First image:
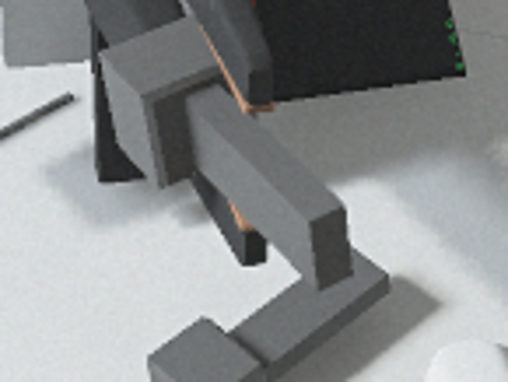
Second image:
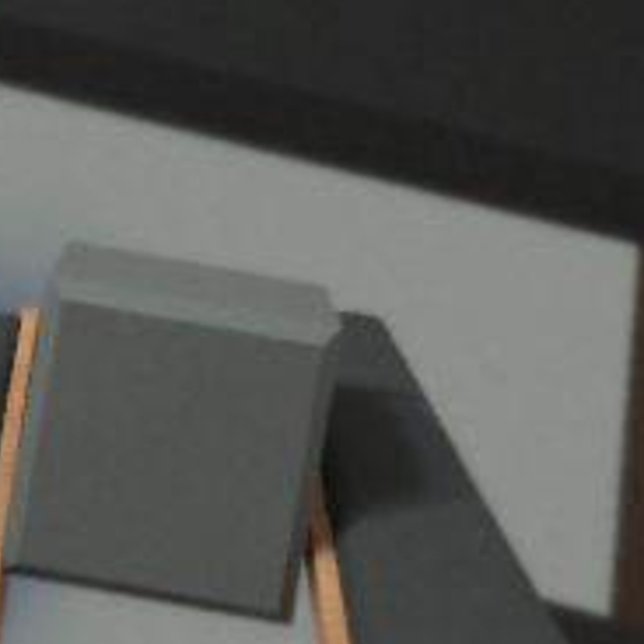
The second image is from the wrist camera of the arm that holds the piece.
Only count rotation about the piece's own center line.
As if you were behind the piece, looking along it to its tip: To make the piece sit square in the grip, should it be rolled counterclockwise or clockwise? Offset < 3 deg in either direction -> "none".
counterclockwise
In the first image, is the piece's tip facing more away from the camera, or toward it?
toward
